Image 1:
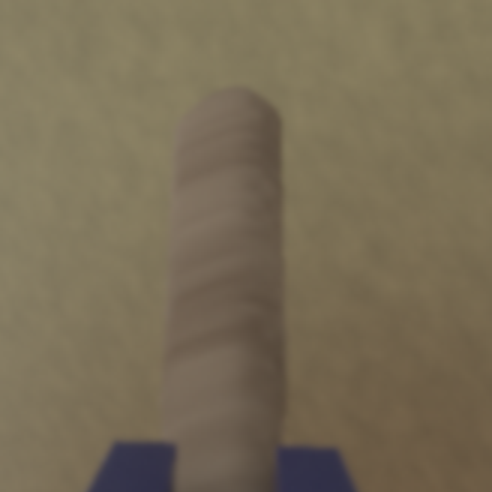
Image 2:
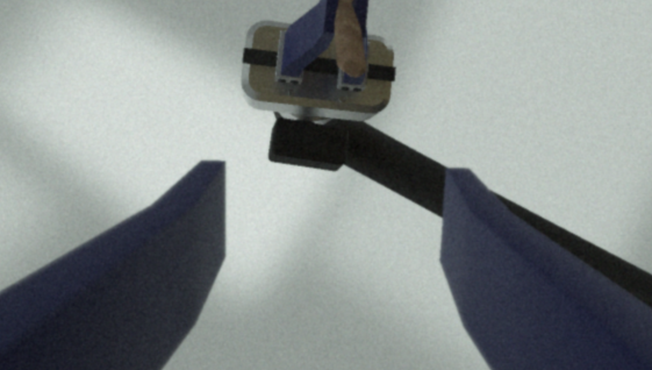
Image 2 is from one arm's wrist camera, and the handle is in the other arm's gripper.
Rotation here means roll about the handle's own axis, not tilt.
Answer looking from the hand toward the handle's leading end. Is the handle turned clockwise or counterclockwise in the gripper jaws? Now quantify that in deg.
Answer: counterclockwise, 30°
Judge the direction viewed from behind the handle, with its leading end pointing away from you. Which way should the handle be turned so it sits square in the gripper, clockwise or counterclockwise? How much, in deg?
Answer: clockwise, 30°
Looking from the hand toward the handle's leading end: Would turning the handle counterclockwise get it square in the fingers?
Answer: no
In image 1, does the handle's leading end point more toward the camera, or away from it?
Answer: away
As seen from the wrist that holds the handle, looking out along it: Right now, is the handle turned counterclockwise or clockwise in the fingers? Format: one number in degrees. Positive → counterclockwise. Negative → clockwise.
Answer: 30
